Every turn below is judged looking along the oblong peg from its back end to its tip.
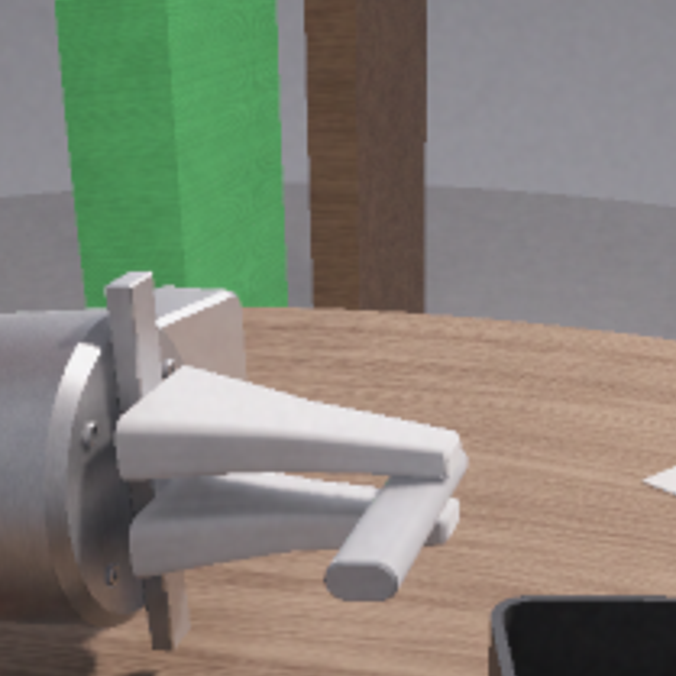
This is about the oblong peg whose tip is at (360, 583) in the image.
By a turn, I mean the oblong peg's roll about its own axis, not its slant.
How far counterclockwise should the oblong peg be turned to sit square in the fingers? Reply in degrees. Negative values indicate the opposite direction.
+5
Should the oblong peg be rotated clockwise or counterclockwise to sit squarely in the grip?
Counterclockwise
